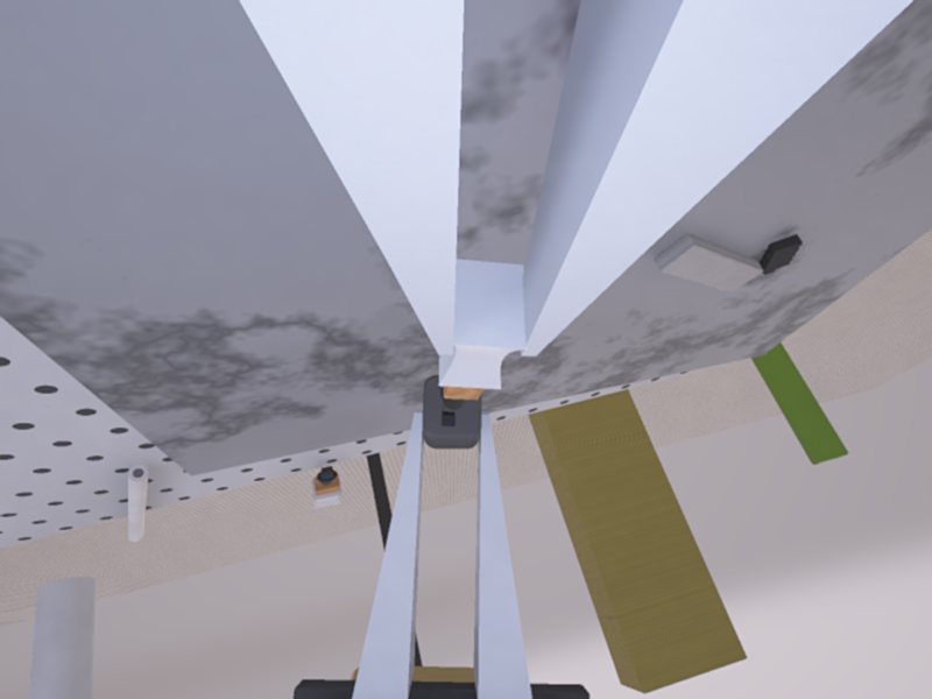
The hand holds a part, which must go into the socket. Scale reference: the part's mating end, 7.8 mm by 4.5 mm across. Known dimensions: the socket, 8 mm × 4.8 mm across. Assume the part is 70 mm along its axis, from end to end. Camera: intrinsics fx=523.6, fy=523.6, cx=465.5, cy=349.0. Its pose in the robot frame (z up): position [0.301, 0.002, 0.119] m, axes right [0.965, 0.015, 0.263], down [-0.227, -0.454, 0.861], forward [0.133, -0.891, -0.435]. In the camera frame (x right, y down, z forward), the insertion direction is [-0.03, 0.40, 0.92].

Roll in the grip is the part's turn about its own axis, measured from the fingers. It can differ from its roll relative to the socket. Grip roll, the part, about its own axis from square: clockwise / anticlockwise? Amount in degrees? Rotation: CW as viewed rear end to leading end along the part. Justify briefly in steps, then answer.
Across its leading end, its midline runs from (441,400) to (455,401)
Square in the fingers, that would run from (441,400) to (455,401)
So it's rolled about 0°
=> 0°
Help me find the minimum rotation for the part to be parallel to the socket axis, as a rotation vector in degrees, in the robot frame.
[-2, 0, 7]
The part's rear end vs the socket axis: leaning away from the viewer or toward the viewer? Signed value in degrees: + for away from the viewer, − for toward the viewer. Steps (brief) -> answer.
Leading end at (448,400)
50 mm back along its center line: (473,340)
If it were straight, that would be at (448,339)
The difference has a component of 0.2 px toward the viewer
At about 3.6 px/mm, that's 0.2 / 3.6 = 0.1 mm
Its rear end leans asin(0.1 / 50) = 0° that way
=> 0
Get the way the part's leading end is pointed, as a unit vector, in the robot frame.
[-0.12, -0.99, -0.10]
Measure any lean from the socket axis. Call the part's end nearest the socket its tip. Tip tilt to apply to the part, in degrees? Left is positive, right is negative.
-7°
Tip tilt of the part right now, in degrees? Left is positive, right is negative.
+7°
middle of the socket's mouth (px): (448,415)
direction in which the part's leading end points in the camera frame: [-0.16, 0.39, 0.91]
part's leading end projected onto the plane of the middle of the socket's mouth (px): (448,415)
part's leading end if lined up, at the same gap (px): (448,400)
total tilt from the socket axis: 7°
